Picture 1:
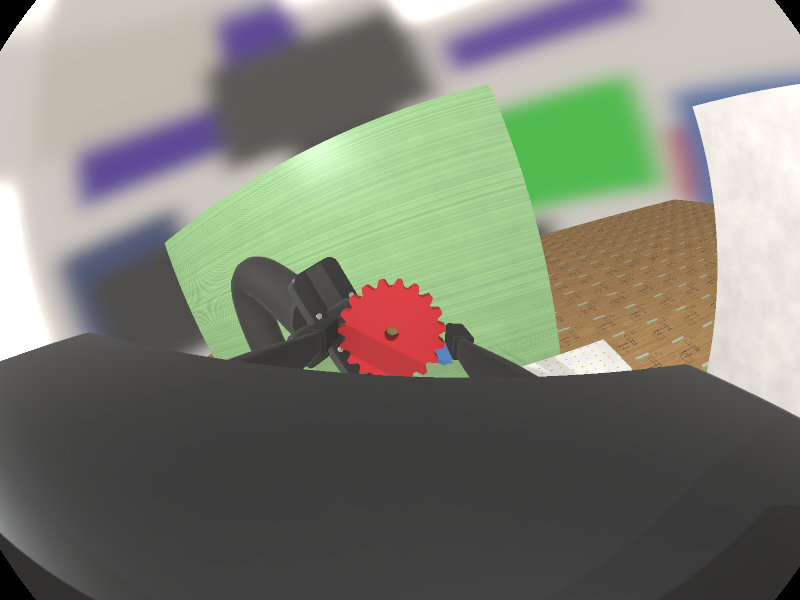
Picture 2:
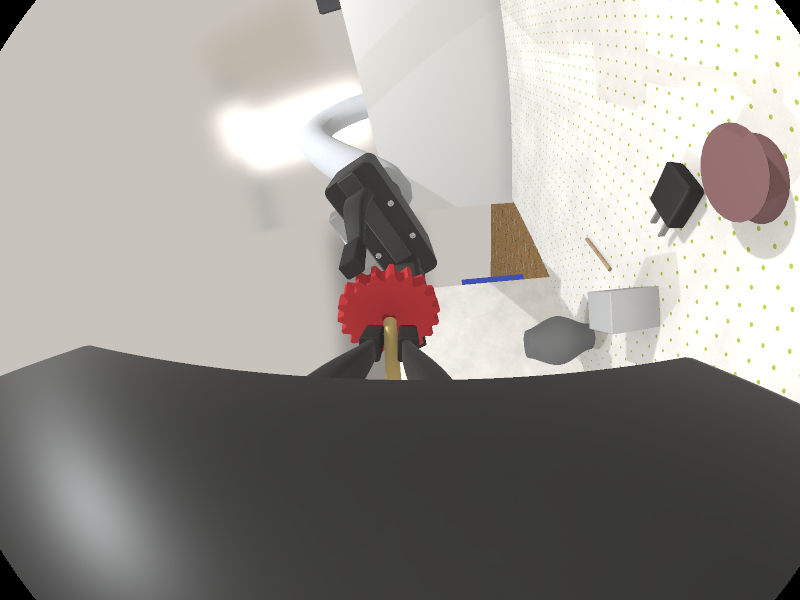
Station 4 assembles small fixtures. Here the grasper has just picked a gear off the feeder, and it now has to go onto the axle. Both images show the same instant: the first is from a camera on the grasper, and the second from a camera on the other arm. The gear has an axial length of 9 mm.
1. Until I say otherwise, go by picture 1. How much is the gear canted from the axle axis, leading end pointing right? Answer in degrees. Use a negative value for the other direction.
-1
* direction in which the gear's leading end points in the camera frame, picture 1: [0.01, -0.14, 0.99]
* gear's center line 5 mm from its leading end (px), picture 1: (391,332)
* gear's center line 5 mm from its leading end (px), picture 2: (388,312)
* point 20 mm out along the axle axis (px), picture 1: (389,340)
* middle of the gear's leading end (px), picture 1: (392,329)
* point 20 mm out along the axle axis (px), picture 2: (388,297)
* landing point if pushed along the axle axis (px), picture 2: (388,321)
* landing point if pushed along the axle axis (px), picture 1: (392,328)
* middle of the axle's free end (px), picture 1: (392,329)
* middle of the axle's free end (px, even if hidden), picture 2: (389,320)
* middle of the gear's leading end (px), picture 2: (388,318)
